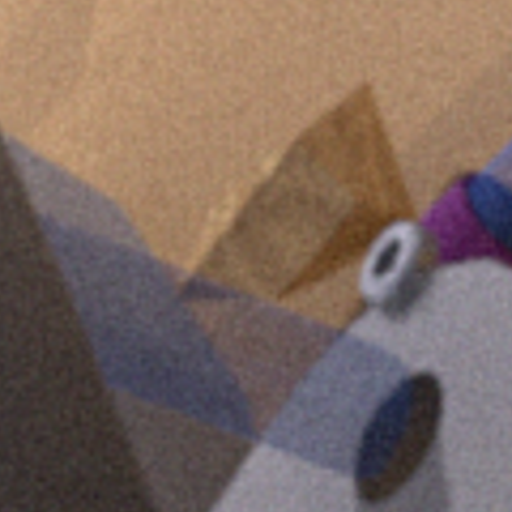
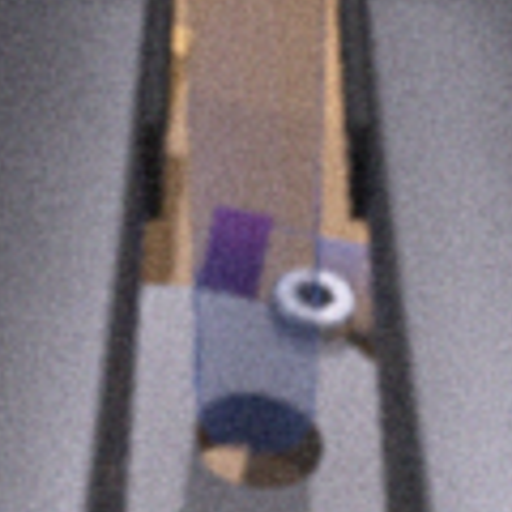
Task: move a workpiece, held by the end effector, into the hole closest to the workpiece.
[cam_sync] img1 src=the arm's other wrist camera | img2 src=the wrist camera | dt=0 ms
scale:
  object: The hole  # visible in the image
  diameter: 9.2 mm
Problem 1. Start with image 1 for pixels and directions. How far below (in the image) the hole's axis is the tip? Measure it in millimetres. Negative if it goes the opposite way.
-0.4

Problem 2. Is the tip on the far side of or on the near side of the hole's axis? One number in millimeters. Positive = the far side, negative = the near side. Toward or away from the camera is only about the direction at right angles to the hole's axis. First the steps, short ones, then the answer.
Image 1: tip at (382, 418), hole at (398, 436)
Image 2: tip at (255, 414), hole at (259, 439)
Let g be the gap along the axis, d the offset away from image 1's camera, and s the offset downward in image 1
s ≈ -0.4 mm
In image 1 it looks 1.4 mm out along the axis: 0.89 g + 0.45 d = 1.4
In image 2 it looks -0.6 mm across the axis (right is positive): -0.61 d - 0.79 s = -0.6
Solving: g = 0.8 mm, d = 1.5 mm
Answer: 1.5

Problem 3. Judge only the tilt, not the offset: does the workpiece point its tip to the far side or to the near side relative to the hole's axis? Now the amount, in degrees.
2 degrees to the near side

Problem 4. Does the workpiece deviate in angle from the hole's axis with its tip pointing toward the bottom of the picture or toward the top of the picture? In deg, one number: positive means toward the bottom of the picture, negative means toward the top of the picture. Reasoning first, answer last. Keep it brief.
Tip at (382, 418)
20 mm back along its center line: (106, 310)
If it were straight, that would be at (131, 263)
The difference has a component of 53.8 px toward the bottom of the picture
At about 15.93 px/mm, that's 53.8 / 15.93 = 3.4 mm
Its tail end leans asin(3.4 / 20) = 10° that way, so its tip points toward the top of the picture
Answer: -10
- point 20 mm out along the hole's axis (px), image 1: (145, 279)
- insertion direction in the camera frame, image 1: [0.83, 0.54, 0.15]
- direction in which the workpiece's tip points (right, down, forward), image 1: [0.91, 0.39, 0.15]
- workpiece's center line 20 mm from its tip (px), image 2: (255, 194)
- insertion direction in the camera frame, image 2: [-0.16, 0.84, 0.51]
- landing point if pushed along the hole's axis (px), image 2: (254, 422)
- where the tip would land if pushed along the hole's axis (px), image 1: (391, 424)

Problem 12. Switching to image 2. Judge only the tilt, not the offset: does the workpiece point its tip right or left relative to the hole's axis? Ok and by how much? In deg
9 degrees right

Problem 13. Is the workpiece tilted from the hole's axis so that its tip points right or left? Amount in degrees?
9 degrees right
